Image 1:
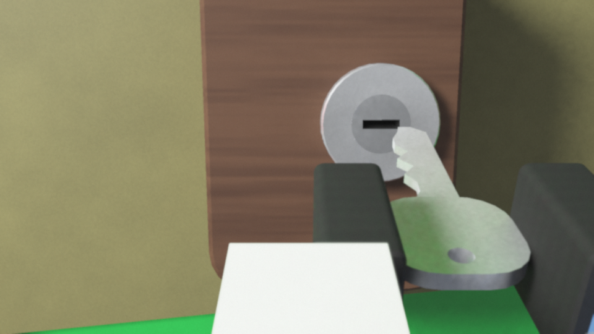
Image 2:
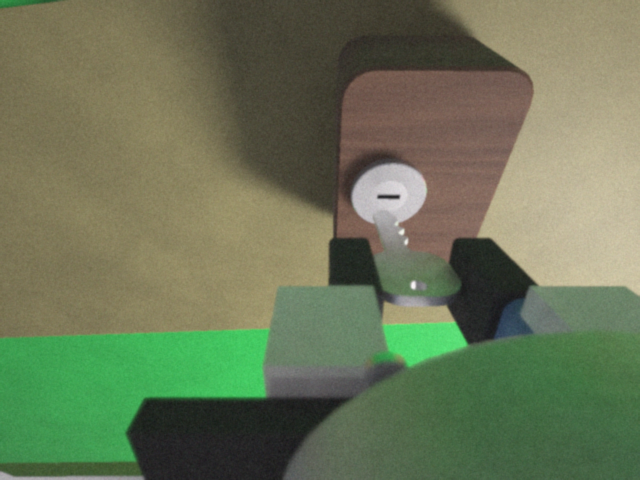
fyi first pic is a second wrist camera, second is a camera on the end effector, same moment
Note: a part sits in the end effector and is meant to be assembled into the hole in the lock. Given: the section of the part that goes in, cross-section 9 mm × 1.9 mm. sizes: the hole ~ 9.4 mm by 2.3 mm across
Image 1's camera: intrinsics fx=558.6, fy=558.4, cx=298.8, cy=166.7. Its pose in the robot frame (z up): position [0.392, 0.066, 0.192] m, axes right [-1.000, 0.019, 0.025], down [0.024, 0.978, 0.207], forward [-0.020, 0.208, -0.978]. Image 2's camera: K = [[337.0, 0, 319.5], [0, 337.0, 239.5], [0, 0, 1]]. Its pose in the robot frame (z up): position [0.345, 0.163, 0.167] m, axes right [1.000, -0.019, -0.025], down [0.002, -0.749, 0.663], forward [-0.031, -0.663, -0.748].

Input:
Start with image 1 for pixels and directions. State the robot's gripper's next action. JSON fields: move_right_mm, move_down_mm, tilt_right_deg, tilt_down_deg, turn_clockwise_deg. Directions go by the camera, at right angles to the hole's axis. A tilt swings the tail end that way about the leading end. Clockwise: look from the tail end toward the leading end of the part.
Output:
{"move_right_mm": -3.4, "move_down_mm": -0.1, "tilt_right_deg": 1, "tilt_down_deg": -15, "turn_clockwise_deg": 0}
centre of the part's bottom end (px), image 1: [403, 130]
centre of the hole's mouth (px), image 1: [381, 124]
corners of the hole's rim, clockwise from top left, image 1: [362, 119], [399, 119], [399, 128], [362, 129]
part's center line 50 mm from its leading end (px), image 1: [458, 259]
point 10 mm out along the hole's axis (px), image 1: [388, 130]
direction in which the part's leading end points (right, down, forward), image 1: [0.00, -0.45, 0.89]
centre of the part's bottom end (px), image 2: [383, 212]
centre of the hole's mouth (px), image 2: [388, 196]
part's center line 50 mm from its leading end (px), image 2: [416, 288]
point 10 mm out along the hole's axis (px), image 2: [392, 211]
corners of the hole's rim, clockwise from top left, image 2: [377, 194], [400, 194], [399, 199], [376, 199]
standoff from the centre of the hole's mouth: 11 mm
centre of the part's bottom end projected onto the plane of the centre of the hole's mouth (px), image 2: [380, 196]
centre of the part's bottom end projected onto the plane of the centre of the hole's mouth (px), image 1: [394, 124]
